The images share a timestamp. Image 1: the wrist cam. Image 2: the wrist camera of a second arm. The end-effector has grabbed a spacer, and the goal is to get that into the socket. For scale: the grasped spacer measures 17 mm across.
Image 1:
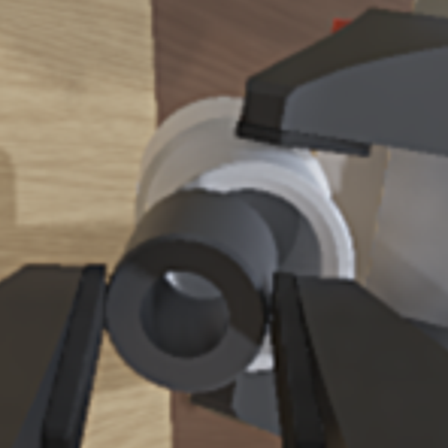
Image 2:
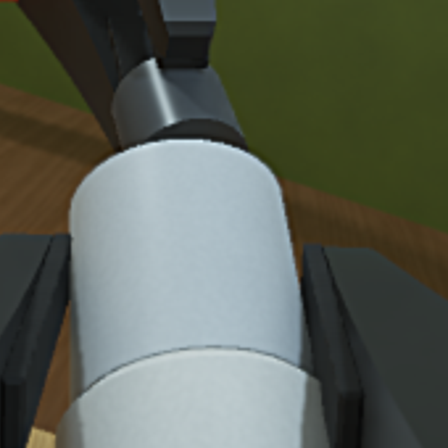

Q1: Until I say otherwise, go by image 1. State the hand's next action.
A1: Tilt the spacer's tail end 9.1 degrees to the right and 5.8 degrees toward the top of the picture, pivoting on its leading end. Move the spacer 6 mm to the right and 4 mm toward the bottom of the picture. Then push it straight in.
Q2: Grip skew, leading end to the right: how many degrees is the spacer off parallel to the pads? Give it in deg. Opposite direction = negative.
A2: 6.7
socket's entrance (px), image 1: [247, 267]
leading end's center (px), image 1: [202, 260]
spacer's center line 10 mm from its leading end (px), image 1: [191, 294]
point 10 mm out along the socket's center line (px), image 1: [254, 290]
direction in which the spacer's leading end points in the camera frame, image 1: [0.15, -0.14, 0.98]
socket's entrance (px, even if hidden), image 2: [176, 209]
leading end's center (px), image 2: [190, 167]
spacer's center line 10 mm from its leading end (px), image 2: [175, 122]
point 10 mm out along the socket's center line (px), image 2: [170, 149]
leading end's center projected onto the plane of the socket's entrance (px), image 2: [198, 242]
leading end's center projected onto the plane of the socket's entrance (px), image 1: [199, 233]
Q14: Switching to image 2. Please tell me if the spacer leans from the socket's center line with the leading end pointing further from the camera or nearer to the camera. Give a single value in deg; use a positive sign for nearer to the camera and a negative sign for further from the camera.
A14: 7.2
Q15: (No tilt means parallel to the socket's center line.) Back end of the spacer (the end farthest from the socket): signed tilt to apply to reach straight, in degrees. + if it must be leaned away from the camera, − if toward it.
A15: -7.2°
